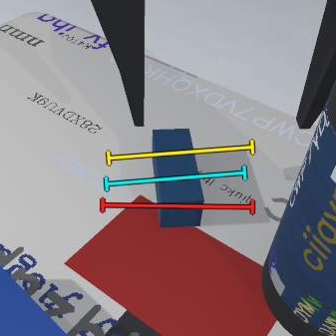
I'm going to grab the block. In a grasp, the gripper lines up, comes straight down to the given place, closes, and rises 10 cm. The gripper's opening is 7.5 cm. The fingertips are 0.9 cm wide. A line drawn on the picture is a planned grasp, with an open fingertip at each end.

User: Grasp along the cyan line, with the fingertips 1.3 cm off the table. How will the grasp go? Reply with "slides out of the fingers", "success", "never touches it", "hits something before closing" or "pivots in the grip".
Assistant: success
